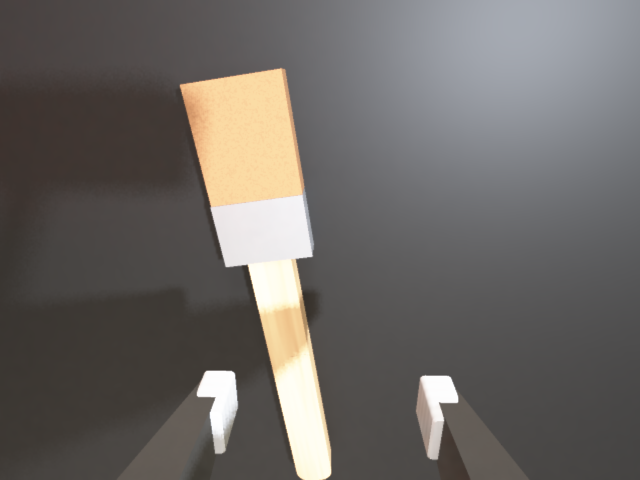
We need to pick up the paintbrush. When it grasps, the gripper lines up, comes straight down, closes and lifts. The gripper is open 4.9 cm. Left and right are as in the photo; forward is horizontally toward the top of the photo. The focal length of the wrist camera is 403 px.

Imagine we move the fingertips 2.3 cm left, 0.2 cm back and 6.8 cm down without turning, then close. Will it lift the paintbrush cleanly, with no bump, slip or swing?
Yes

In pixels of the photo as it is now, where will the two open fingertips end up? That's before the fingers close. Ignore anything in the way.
[217, 279] and [330, 280]
